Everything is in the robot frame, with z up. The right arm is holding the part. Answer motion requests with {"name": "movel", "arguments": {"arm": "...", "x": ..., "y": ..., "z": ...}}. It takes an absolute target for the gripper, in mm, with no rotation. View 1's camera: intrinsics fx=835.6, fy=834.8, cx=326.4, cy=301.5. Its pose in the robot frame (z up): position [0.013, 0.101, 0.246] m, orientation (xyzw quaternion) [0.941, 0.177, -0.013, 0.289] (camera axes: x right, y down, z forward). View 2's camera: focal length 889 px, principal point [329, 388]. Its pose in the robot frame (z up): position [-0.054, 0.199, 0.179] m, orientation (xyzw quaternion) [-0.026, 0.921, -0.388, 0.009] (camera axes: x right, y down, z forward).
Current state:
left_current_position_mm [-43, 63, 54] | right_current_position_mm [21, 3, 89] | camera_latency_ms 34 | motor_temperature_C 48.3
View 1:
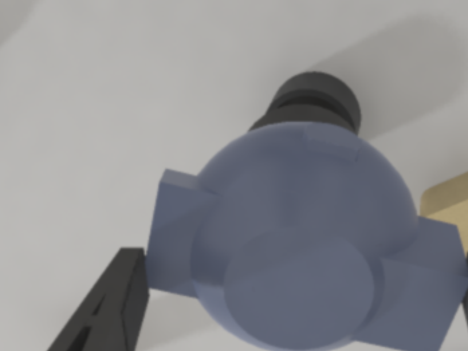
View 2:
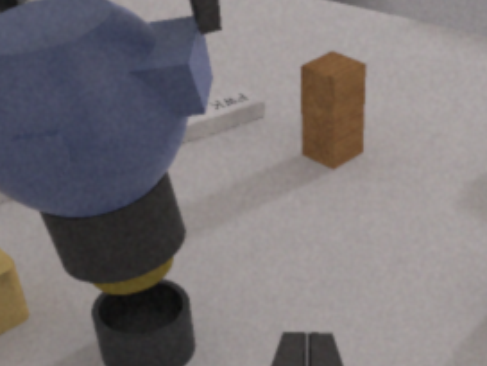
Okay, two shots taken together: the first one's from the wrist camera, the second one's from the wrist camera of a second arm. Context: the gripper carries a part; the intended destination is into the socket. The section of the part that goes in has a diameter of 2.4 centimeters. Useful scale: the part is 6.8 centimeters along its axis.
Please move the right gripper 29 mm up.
{"name": "movel", "arguments": {"arm": "right", "x": 21, "y": 3, "z": 118}}

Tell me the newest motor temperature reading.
48.3 C

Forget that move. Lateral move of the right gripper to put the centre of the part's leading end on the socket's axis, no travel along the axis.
{"name": "movel", "arguments": {"arm": "right", "x": 21, "y": 2, "z": 89}}
